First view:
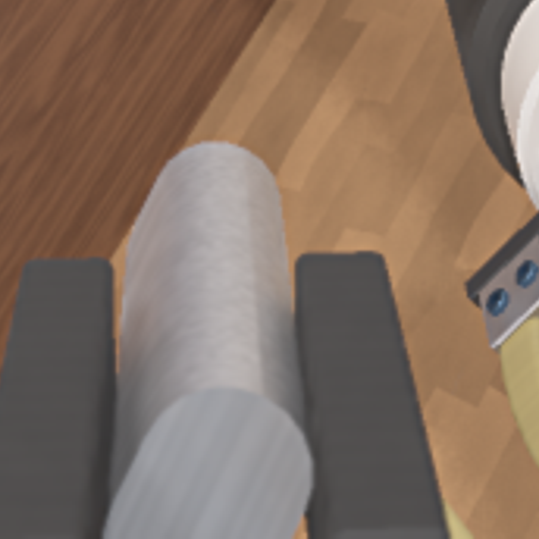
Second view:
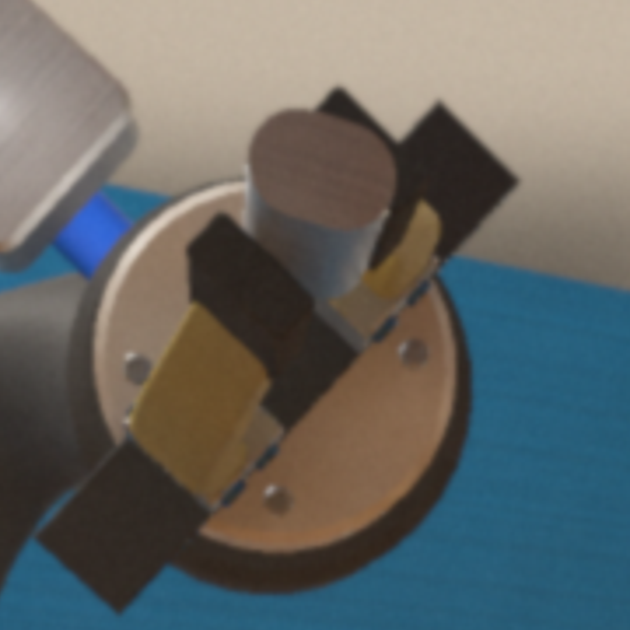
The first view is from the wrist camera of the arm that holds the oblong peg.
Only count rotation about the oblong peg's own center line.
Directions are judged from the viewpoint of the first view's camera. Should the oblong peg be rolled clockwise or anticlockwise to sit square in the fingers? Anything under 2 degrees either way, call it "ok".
anticlockwise

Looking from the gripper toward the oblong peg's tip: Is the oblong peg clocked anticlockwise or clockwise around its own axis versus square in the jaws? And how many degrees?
27 degrees clockwise

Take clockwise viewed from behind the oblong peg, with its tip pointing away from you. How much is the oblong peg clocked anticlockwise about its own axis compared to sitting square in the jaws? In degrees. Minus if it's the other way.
-27
